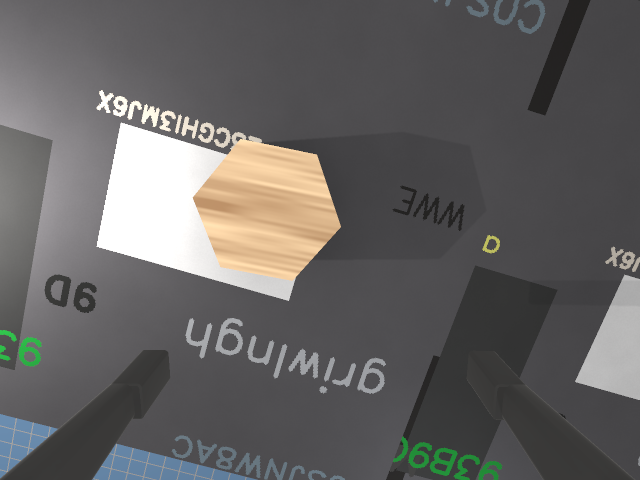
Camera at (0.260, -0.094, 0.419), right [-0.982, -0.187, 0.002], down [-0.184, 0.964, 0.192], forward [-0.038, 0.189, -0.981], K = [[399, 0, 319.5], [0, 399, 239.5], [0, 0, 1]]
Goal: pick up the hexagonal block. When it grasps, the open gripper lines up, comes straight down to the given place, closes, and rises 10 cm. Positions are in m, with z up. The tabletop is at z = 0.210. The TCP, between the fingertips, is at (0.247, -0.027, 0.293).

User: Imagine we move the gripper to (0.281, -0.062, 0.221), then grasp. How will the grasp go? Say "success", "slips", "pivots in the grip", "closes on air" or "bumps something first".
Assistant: success

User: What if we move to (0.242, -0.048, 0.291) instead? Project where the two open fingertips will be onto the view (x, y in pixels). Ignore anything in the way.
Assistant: (195, 308) and (496, 309)

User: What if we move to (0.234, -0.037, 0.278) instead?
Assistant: (221, 326) and (492, 327)

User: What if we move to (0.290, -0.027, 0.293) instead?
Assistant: (44, 343) and (345, 344)

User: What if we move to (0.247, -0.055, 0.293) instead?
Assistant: (180, 285) and (489, 286)

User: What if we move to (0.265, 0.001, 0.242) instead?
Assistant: (165, 357) and (377, 357)

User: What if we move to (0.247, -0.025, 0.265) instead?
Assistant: (194, 334) and (441, 335)

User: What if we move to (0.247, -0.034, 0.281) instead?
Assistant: (184, 331) and (459, 331)
